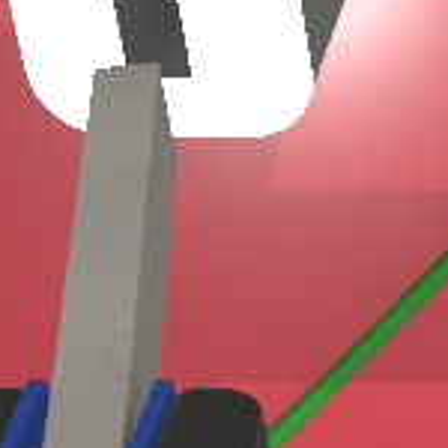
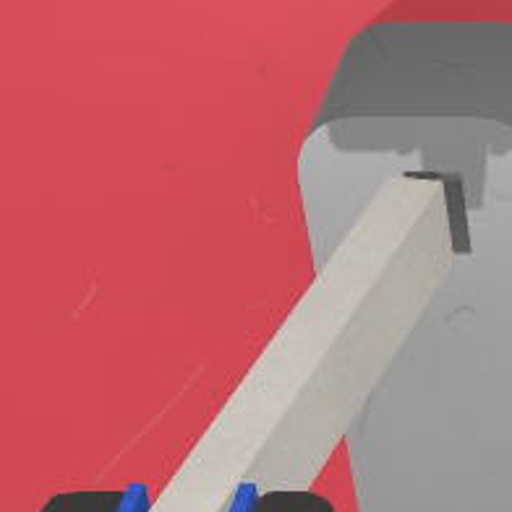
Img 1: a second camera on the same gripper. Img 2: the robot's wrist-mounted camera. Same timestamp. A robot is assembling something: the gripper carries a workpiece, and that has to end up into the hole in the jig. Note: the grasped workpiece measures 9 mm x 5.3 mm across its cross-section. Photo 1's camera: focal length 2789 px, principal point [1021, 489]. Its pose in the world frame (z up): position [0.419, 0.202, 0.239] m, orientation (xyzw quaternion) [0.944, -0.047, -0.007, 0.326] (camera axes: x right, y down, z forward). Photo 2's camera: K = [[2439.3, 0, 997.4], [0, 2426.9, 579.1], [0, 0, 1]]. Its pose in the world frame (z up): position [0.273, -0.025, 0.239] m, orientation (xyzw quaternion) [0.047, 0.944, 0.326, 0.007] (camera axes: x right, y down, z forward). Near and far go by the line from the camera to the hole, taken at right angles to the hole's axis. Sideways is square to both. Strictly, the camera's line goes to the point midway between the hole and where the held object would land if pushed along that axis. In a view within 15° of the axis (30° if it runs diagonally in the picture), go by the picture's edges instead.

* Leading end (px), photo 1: [136, 112]
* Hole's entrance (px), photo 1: [151, 29]
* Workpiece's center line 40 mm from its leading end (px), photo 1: [108, 371]
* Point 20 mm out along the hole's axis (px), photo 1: [94, 149]
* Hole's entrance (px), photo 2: [438, 213]
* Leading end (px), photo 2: [422, 219]
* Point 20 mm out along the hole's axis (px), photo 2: [403, 318]
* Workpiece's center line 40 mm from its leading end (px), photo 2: [259, 458]
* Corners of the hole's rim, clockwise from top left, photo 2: [403, 171], [460, 172], [471, 253], [415, 253]
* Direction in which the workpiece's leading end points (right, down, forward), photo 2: [0.16, -0.62, 0.77]
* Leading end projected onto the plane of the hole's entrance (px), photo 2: [435, 180]
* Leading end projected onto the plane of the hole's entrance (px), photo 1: [156, 67]
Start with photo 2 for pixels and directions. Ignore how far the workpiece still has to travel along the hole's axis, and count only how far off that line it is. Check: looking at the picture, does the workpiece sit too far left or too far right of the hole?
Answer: Too far left
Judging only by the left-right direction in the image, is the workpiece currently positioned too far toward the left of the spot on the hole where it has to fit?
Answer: Yes
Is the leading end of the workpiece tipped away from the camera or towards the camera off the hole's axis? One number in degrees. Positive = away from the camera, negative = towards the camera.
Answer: -5
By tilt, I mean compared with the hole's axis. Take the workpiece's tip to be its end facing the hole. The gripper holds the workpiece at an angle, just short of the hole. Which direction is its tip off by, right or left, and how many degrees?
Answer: Right, 9 degrees
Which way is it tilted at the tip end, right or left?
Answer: right
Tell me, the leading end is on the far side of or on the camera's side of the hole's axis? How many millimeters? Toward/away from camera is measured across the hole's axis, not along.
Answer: Camera's side, 3.5 mm
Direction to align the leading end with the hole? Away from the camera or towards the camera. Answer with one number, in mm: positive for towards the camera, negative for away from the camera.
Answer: -3.5
